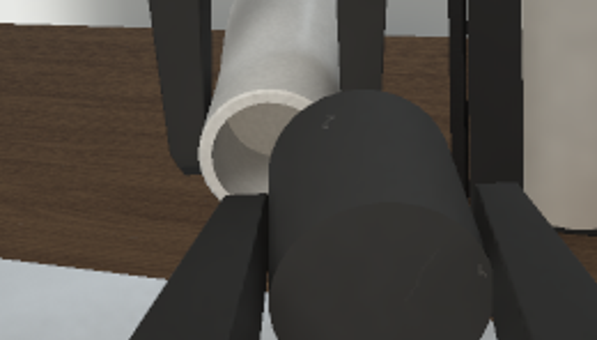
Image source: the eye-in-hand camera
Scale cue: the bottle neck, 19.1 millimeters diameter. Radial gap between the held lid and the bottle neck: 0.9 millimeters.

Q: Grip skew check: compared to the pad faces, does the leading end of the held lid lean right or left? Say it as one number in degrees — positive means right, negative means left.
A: -4
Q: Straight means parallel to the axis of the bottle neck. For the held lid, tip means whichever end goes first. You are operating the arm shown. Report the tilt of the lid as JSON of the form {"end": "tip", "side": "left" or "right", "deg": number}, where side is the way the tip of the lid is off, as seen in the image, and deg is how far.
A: {"end": "tip", "side": "left", "deg": 3}
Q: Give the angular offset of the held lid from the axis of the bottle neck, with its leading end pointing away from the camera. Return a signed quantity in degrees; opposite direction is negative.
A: -3
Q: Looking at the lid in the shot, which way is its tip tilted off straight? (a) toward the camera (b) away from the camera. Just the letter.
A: a
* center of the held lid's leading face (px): (360, 173)
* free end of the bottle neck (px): (271, 158)
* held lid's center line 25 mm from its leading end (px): (379, 278)
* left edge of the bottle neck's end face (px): (198, 155)
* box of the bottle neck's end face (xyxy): [198, 90, 343, 222]
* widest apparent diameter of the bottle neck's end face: 145 px
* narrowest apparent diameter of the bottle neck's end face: 131 px
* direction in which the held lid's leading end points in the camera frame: [-0.11, -0.46, 0.88]
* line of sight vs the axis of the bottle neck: 24 degrees
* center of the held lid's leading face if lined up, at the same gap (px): (269, 169)
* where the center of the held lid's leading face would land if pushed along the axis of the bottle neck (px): (359, 162)
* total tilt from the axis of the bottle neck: 4 degrees
